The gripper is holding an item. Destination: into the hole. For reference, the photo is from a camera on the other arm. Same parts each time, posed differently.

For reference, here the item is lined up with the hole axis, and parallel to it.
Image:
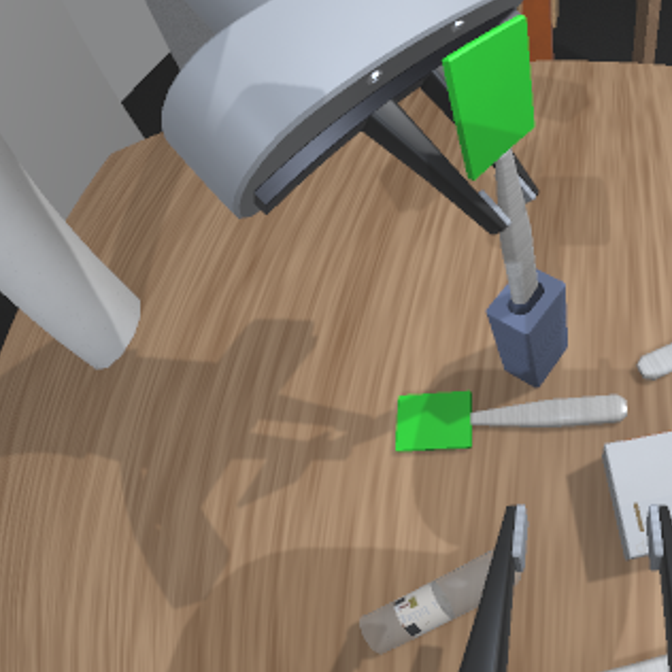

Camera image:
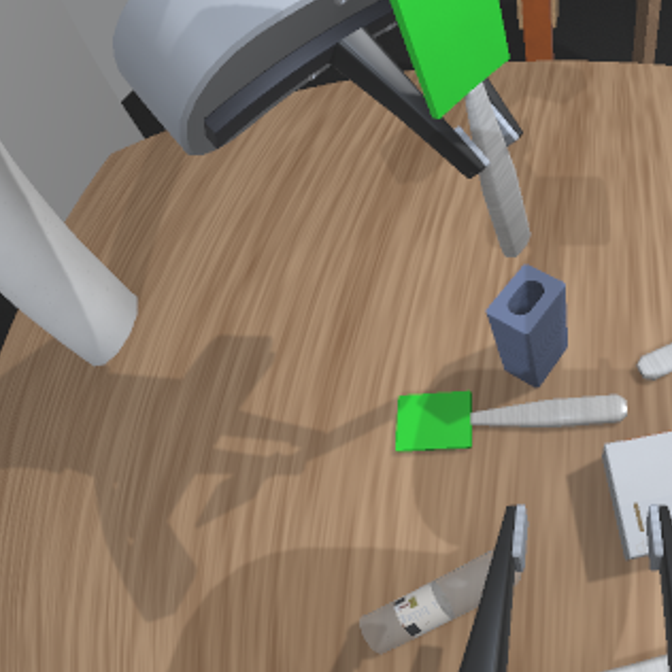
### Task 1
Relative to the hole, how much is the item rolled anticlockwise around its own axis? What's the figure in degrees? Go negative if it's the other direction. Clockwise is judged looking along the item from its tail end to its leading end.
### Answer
0
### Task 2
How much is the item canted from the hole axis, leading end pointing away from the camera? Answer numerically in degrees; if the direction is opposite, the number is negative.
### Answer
4
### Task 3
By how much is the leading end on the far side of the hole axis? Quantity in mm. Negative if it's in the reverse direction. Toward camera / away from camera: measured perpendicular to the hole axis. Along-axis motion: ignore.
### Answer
5.7
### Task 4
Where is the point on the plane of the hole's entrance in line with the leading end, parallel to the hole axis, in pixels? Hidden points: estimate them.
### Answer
x=524, y=286

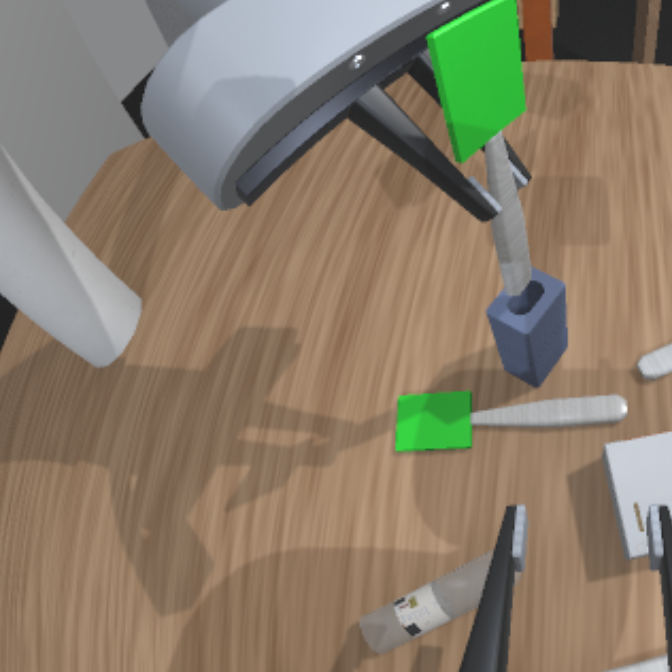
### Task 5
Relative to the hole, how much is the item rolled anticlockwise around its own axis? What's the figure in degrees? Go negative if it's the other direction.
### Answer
0
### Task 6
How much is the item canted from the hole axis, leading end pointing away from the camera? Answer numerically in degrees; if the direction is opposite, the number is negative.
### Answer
0
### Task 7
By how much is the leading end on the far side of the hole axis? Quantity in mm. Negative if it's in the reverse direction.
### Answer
-0.3
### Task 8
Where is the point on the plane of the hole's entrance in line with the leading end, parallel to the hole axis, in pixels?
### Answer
x=521, y=298

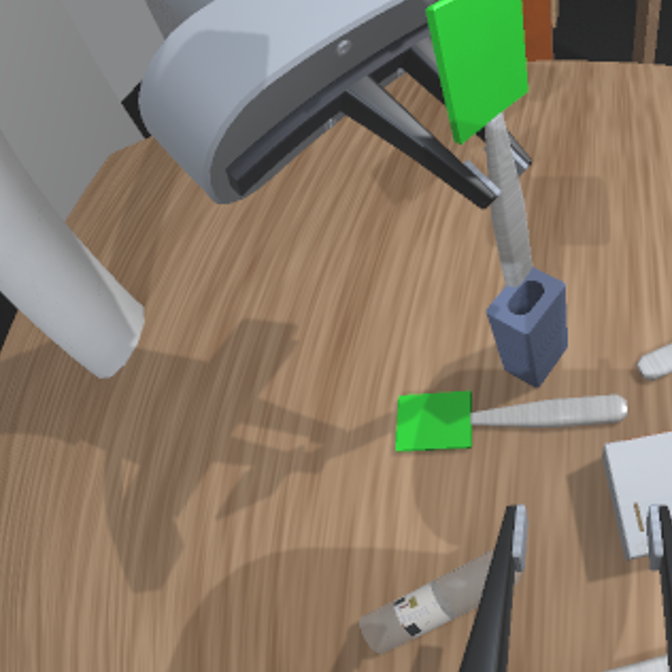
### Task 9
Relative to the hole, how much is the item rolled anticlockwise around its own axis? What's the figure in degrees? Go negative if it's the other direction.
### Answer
0
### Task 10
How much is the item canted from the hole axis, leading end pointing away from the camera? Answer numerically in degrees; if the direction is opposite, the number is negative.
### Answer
0
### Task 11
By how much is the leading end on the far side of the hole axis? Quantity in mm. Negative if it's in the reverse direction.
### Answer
-1.2
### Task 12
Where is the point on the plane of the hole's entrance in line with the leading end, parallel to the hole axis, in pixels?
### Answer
x=523, y=300
